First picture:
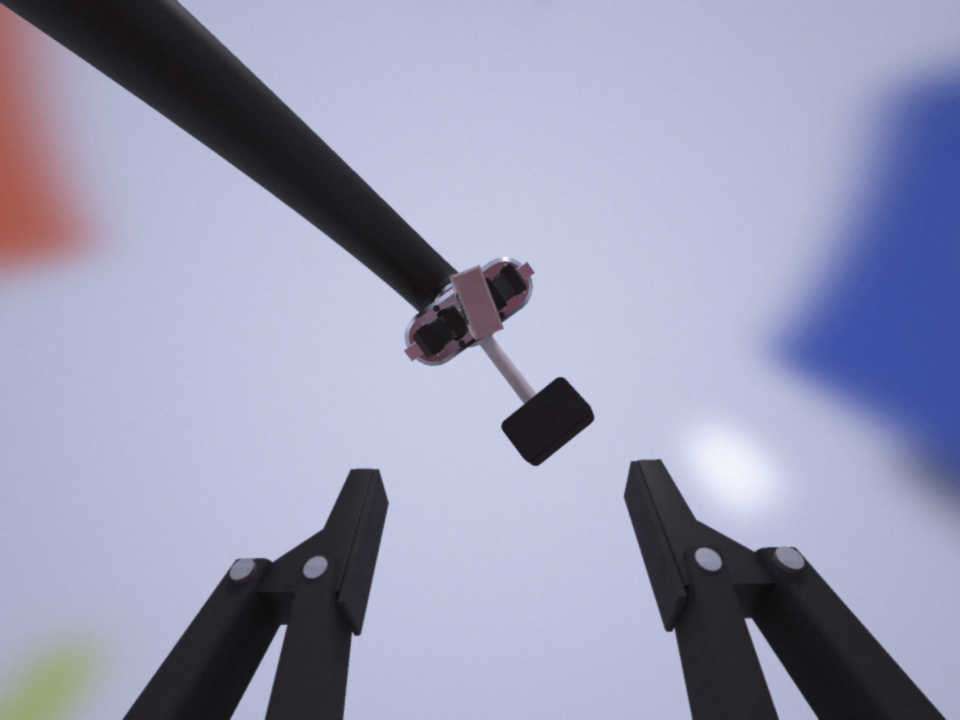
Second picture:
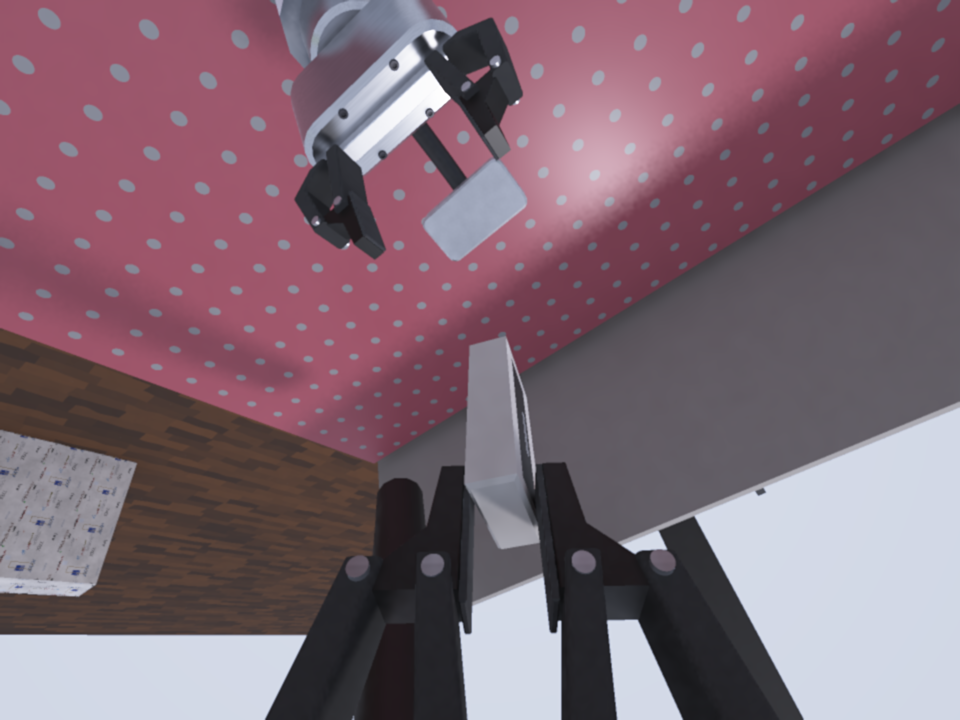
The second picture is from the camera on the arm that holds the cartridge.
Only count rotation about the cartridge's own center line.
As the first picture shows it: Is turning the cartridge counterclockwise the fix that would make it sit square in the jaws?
yes
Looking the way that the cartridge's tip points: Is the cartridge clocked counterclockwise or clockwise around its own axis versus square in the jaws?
counterclockwise
